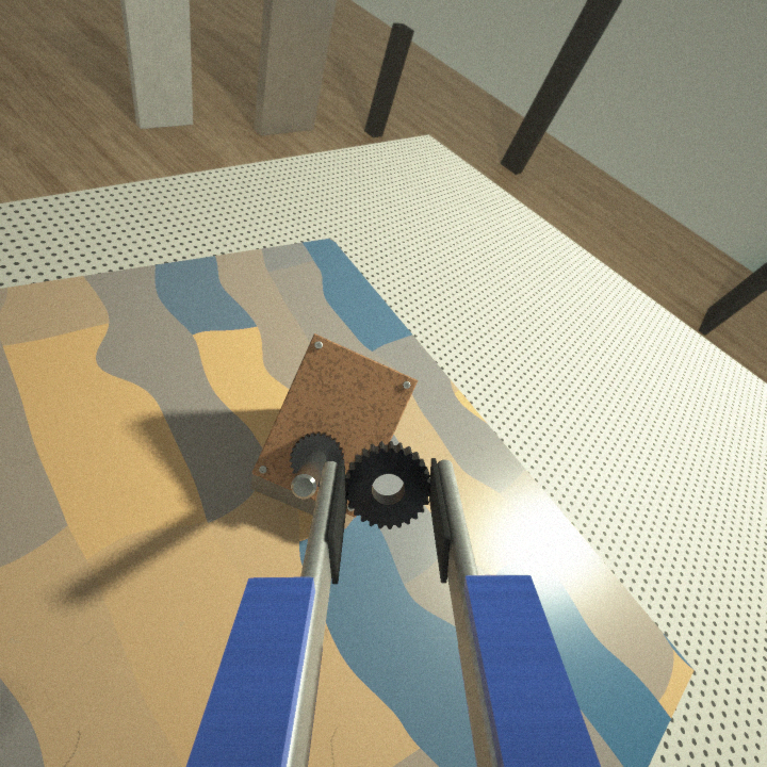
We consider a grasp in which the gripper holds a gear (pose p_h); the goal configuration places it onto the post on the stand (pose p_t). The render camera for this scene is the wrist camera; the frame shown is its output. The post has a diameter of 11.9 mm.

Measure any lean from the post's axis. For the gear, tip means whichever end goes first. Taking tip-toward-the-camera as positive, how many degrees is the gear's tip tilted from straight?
9 degrees
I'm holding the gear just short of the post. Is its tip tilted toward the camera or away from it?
Toward the camera.
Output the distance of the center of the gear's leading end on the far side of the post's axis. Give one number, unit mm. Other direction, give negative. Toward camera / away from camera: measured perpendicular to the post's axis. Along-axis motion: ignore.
-20.1
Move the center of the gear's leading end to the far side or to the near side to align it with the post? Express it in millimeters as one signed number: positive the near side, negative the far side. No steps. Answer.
-20.1
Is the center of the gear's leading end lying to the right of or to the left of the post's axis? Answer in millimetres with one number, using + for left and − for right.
-34.2
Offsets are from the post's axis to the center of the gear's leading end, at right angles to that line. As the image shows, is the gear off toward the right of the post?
Yes
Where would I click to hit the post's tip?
(303, 487)
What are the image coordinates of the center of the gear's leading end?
(387, 480)
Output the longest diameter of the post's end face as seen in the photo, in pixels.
20
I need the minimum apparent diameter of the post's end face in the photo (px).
19
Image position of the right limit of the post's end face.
(313, 489)
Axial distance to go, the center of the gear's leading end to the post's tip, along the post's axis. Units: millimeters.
36.1 mm
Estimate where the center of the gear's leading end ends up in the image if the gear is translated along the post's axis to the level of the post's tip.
(383, 458)
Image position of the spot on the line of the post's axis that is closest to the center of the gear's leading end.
(289, 515)
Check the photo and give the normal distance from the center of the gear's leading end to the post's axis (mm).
39.7
